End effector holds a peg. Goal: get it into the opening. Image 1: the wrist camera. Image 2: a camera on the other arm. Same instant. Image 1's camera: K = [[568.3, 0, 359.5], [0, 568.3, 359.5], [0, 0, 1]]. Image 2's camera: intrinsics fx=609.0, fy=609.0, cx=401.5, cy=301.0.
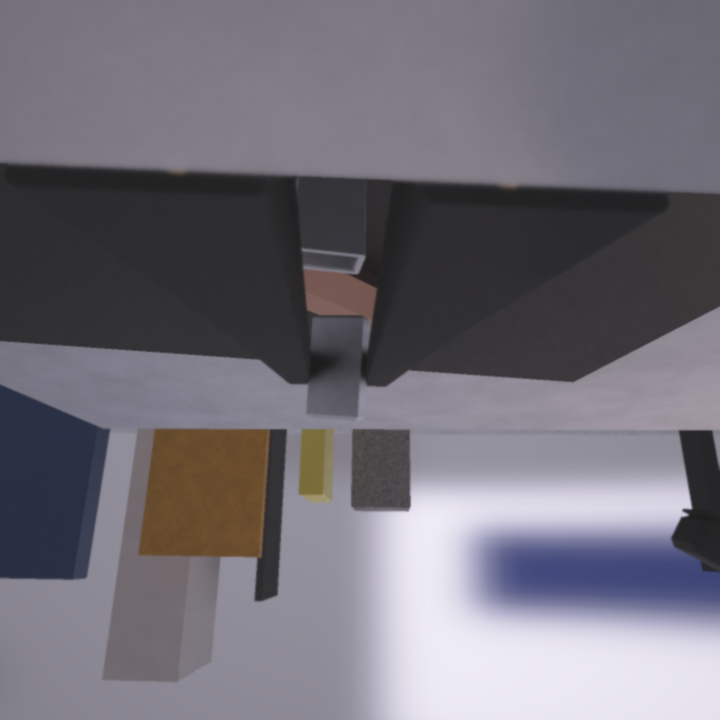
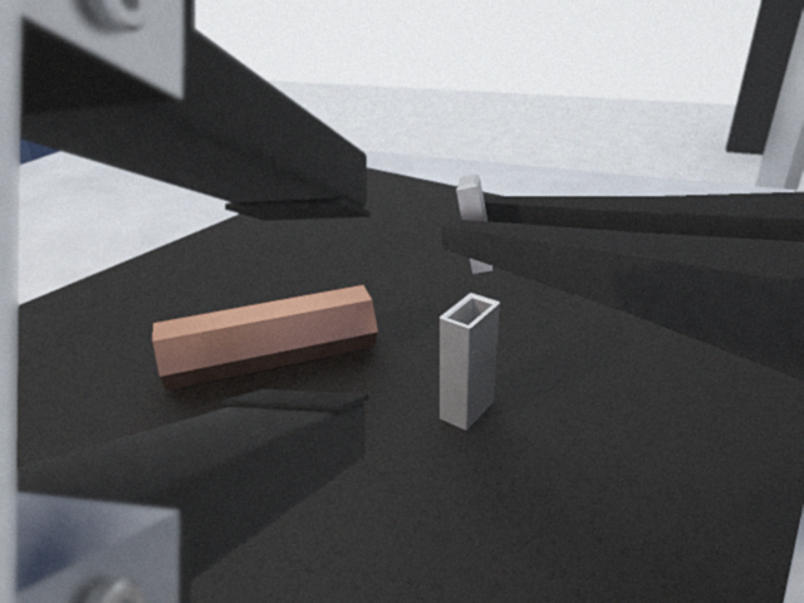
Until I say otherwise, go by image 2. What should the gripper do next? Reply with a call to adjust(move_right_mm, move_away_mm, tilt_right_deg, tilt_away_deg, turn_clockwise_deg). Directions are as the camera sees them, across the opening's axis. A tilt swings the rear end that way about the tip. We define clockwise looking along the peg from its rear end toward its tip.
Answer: adjust(-4.5, 7.3, 12, -7, 28)

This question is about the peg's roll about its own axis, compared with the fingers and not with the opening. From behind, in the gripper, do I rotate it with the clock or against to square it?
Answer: with
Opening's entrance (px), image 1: [327, 261]
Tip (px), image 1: [341, 316]
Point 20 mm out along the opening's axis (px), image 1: [325, 316]
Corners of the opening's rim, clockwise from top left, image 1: [300, 251], [358, 258], [353, 270], [298, 265]
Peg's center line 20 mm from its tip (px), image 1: [337, 379]
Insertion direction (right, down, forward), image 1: [0.01, -0.95, 0.32]
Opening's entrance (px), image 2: [470, 309]
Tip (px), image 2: [484, 266]
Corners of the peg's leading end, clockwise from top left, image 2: [478, 261], [491, 258], [490, 272], [476, 275]
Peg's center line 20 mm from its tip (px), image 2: [474, 213]
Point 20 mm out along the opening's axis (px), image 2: [471, 264]
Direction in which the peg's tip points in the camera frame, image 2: [0.22, 0.91, 0.36]
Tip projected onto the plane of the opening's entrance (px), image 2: [481, 320]
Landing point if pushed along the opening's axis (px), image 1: [343, 252]
